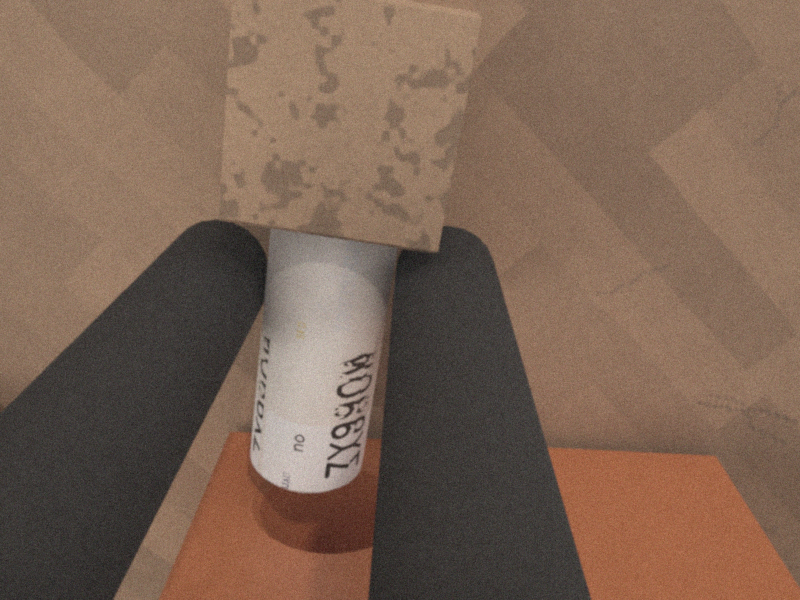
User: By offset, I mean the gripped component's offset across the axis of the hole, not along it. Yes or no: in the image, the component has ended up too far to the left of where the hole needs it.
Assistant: Yes
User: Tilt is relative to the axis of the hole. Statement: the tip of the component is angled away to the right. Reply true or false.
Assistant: false
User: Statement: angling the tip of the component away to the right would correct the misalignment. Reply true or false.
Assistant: true
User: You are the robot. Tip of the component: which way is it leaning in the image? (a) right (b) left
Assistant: b
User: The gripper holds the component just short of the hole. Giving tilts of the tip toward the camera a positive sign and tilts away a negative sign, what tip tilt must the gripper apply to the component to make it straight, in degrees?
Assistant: +4°
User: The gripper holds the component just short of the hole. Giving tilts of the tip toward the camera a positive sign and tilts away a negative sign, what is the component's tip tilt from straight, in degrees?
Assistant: -4°
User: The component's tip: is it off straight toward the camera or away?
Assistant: Away, by 4°.
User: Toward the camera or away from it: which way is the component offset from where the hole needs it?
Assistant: Away
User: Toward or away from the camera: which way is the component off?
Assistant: Away from the camera
